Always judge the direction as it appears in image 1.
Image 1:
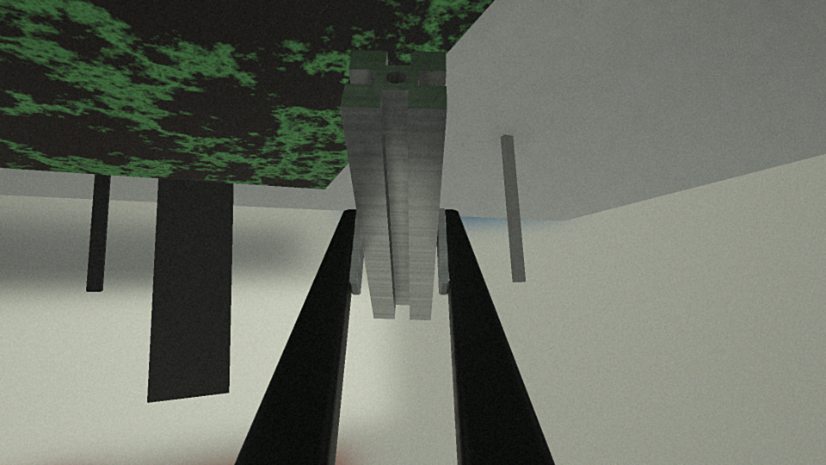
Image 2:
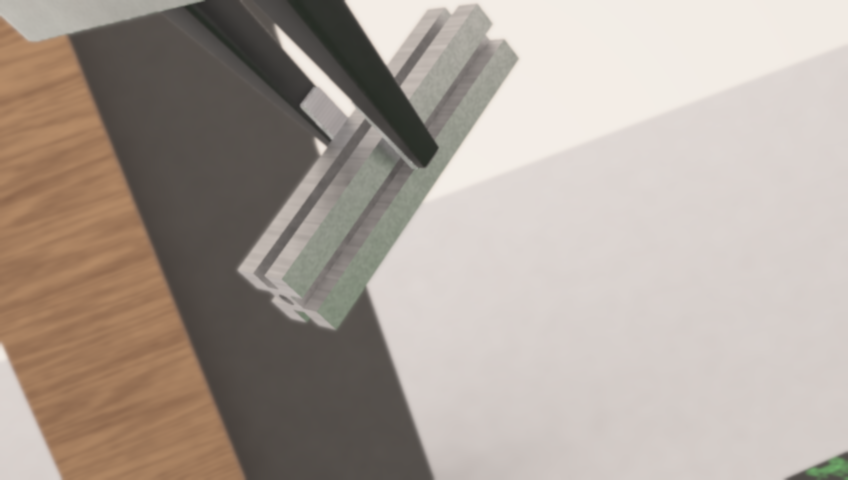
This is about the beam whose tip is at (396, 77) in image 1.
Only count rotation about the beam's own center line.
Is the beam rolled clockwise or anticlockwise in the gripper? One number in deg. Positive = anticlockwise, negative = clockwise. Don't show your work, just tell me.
-2
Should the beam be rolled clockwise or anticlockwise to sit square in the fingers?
anticlockwise
